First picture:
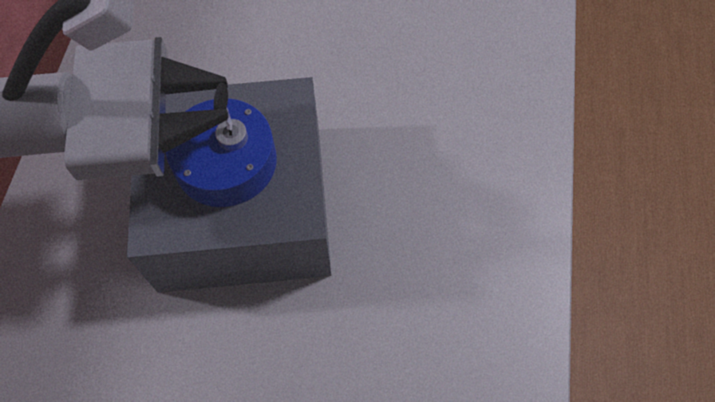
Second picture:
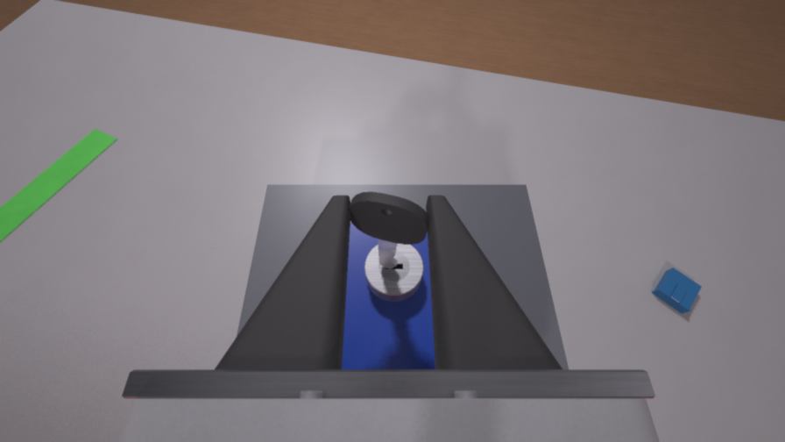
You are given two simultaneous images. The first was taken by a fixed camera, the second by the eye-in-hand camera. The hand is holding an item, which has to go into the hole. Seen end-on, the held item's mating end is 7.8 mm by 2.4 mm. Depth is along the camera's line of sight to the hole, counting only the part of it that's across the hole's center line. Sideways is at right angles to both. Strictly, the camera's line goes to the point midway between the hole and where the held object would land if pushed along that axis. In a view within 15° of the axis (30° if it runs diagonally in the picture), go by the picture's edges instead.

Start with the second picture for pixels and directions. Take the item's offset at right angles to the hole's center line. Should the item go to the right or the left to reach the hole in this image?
The right
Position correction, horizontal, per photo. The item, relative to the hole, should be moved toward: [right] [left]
Right
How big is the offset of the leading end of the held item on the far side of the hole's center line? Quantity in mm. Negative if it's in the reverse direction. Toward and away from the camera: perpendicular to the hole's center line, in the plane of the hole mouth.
0.0
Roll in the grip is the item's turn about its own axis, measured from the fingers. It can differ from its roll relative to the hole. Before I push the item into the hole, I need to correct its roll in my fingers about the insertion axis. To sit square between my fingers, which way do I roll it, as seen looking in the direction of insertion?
Counterclockwise
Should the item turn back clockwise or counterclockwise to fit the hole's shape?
counterclockwise
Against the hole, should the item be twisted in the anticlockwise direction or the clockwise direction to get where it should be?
anticlockwise
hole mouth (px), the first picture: [230, 131]
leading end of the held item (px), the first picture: [230, 129]
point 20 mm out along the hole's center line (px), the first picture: [226, 118]
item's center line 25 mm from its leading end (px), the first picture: [225, 113]
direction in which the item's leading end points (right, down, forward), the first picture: [0.01, 0.44, 0.90]
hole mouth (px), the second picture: [394, 266]
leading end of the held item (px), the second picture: [388, 265]
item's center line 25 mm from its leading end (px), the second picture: [388, 242]
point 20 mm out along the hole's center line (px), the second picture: [394, 248]
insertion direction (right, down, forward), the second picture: [0.00, 0.47, 0.88]
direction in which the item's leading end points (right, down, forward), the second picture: [0.00, 0.47, 0.88]
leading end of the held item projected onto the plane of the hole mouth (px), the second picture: [388, 266]
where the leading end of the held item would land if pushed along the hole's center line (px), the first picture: [230, 129]
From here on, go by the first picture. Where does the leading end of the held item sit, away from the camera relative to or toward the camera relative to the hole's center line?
away
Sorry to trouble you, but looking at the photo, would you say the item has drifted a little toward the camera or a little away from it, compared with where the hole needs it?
away
